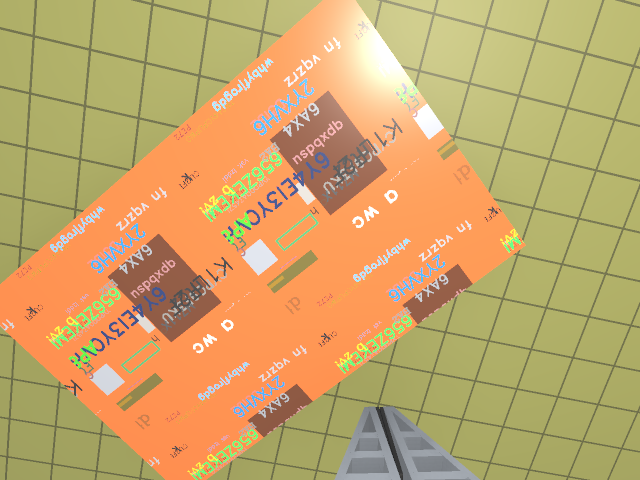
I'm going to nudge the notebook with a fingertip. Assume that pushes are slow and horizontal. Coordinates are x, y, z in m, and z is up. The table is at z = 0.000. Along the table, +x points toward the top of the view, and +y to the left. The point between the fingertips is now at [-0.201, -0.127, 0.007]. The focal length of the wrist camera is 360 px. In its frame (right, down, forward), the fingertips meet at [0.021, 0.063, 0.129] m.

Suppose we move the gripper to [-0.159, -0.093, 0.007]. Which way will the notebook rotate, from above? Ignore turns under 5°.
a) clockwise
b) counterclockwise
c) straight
c

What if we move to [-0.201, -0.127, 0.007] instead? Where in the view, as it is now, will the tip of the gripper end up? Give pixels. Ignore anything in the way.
[378, 416]
